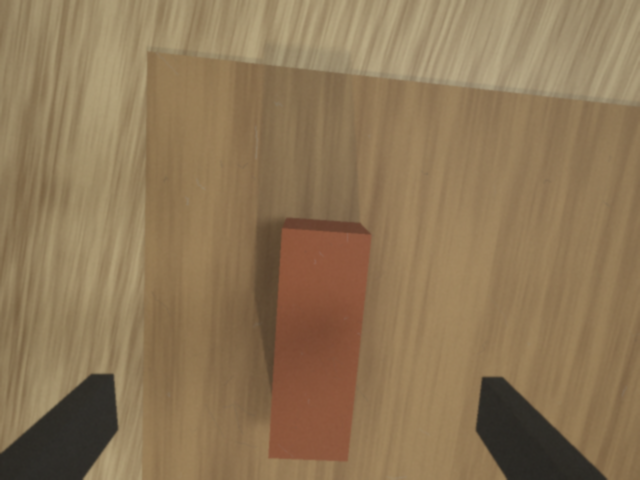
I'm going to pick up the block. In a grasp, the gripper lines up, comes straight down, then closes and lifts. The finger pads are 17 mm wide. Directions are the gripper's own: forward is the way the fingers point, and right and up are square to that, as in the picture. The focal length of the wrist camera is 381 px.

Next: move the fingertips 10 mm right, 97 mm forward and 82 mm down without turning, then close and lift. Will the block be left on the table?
No

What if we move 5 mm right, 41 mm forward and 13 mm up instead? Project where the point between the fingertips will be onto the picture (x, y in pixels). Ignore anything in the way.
(317, 302)

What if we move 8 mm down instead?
(300, 428)

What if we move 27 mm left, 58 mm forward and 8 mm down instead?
(238, 334)

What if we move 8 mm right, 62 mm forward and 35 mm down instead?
(320, 388)

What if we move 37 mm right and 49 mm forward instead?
(397, 328)

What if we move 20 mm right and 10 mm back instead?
(381, 429)

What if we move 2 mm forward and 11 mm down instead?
(300, 434)

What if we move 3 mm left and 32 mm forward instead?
(294, 346)
